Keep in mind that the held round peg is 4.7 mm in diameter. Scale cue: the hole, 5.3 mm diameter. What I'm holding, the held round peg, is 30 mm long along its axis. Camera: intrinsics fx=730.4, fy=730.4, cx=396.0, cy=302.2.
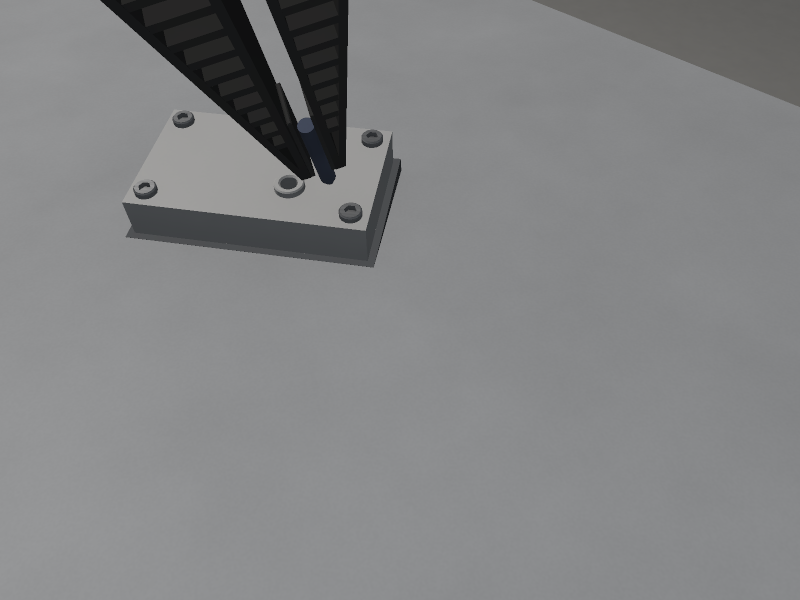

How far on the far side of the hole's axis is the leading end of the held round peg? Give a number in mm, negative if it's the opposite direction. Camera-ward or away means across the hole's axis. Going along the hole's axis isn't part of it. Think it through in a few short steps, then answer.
Leading end at [329, 181], hole at [288, 182]
Gap along the axis ≈ 1.9 mm
Pushed straight in, it lands at [330, 186]
Its miss has a component of 9.4 px toward the camera
Scale that way ≈ 2.32 px/mm
Offset = 9.4 / 2.32 = 4.1 mm
Final answer: -4.1

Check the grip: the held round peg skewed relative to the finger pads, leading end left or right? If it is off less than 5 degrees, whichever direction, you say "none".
none

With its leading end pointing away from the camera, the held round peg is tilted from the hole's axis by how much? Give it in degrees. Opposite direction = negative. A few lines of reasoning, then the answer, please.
Leading end at [329, 181]
20 mm back along its center line: [314, 145]
If it were straight, that would be at [323, 127]
The difference has a component of 13.6 px toward the camera
At about 2.4 px/mm, that's 13.6 / 2.4 = 5.7 mm
Its tail end leans asin(5.7 / 20) = 17° that way, so its leading end points away from the camera
Final answer: 17

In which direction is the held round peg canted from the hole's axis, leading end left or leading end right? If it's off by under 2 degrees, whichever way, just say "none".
right

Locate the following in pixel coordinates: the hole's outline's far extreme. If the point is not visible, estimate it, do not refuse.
[288, 176]
